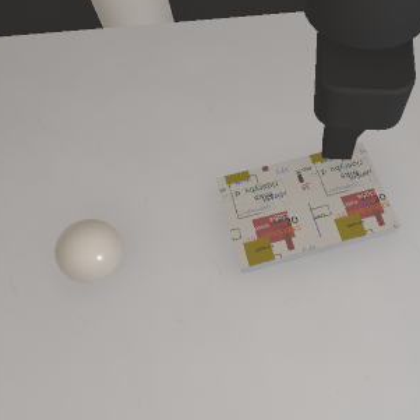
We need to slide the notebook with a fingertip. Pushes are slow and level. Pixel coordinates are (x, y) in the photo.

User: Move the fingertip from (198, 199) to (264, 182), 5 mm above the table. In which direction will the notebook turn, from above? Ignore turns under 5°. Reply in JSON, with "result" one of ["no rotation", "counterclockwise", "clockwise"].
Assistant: {"result": "clockwise"}
